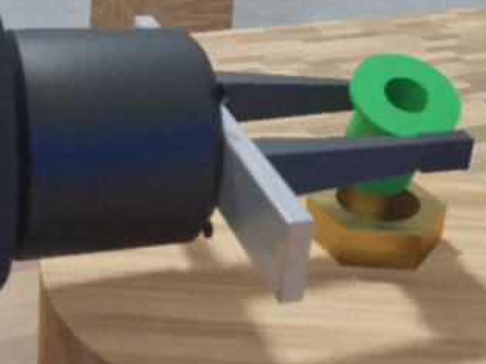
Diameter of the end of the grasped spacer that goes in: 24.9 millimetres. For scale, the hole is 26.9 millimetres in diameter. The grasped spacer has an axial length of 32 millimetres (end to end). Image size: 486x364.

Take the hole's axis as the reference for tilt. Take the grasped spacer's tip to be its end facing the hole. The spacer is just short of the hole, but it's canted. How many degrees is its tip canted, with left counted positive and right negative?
+11°
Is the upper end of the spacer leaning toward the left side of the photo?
No
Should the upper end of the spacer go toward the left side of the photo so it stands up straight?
Yes
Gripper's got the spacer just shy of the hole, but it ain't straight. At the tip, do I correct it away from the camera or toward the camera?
Toward
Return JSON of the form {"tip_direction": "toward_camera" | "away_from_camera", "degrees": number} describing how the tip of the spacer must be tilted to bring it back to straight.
{"tip_direction": "toward_camera", "degrees": 22}
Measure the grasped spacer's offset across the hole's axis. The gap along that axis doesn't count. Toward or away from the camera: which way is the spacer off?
Away from the camera
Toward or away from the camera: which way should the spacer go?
Toward the camera
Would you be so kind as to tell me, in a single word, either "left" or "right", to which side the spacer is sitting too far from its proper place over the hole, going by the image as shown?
left
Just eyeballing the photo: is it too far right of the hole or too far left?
It's too far left.
